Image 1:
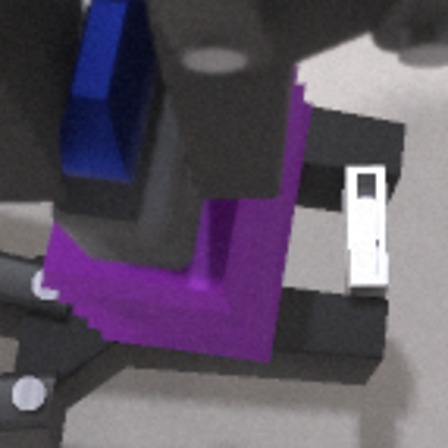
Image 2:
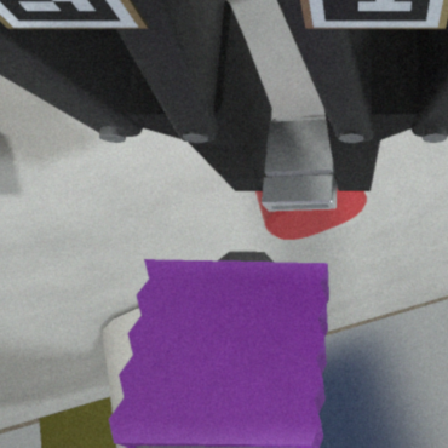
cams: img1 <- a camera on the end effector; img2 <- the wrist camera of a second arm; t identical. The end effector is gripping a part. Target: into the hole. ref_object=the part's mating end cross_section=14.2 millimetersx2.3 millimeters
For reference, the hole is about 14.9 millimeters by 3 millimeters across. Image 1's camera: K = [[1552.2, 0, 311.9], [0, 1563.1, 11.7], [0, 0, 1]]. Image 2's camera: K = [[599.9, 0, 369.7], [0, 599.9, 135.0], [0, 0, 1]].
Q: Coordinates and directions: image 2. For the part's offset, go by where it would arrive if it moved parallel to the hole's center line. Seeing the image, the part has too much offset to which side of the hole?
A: The left
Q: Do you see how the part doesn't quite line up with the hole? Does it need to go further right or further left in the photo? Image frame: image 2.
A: It needs to go further right.
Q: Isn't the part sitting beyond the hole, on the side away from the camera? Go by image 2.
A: No
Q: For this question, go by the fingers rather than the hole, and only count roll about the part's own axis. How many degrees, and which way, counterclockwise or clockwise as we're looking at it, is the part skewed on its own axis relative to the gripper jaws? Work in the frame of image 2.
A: 10 degrees clockwise
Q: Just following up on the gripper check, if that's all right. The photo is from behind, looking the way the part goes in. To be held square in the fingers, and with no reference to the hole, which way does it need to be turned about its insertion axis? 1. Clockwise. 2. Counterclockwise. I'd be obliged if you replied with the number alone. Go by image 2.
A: 2
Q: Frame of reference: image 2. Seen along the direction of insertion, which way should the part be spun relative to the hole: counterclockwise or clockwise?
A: It should be spun counterclockwise.
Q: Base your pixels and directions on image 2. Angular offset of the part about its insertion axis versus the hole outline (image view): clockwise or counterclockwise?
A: clockwise
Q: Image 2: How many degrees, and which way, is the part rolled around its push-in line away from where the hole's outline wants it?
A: 10° clockwise.
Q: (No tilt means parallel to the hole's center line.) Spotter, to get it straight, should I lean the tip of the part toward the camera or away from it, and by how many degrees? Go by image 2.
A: Toward the camera, 7°
